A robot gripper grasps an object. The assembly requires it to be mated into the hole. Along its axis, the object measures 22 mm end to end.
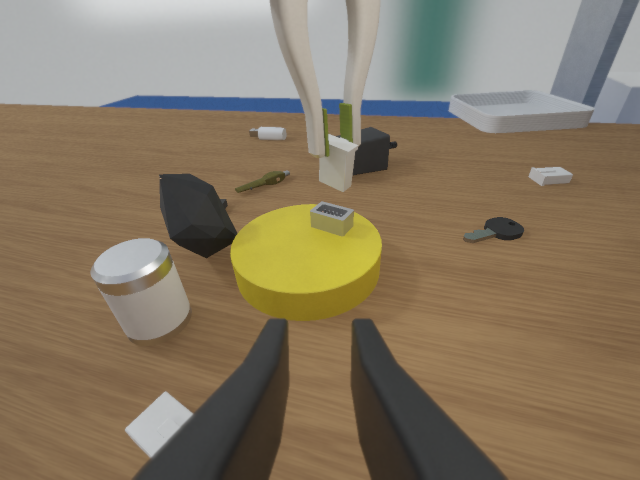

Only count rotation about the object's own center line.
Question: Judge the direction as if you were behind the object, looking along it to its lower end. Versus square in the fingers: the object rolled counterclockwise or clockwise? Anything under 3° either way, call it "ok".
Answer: counterclockwise
